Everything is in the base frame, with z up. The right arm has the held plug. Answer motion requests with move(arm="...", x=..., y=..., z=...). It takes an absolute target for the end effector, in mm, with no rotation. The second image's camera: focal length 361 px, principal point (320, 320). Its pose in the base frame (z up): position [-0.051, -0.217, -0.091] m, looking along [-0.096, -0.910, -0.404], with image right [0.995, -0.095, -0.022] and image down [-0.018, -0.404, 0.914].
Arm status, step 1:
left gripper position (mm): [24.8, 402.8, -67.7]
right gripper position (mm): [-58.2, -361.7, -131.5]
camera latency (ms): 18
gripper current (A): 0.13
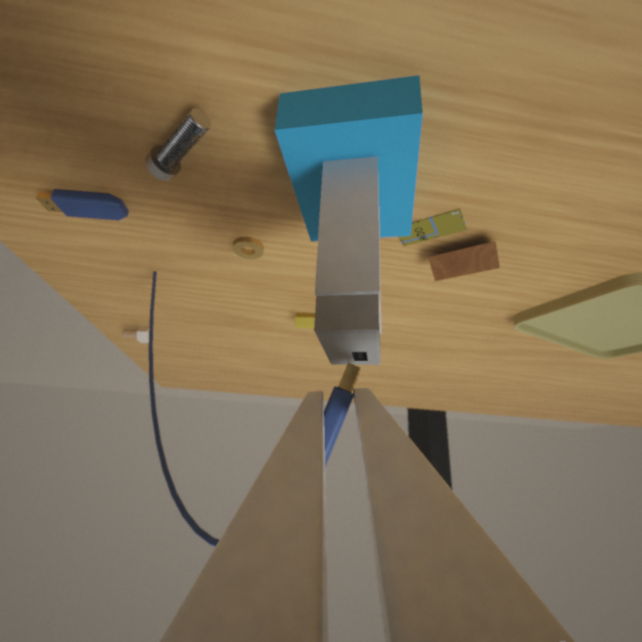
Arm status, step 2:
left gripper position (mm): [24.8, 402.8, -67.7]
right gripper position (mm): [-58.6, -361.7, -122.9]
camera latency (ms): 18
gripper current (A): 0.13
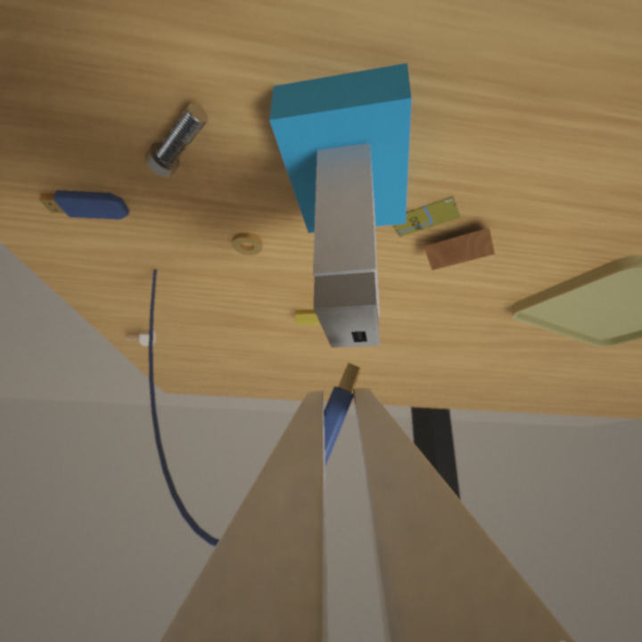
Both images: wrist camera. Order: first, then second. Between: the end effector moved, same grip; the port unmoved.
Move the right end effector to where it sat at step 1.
move(arm="right", x=-58.2, y=-361.7, z=-131.5)
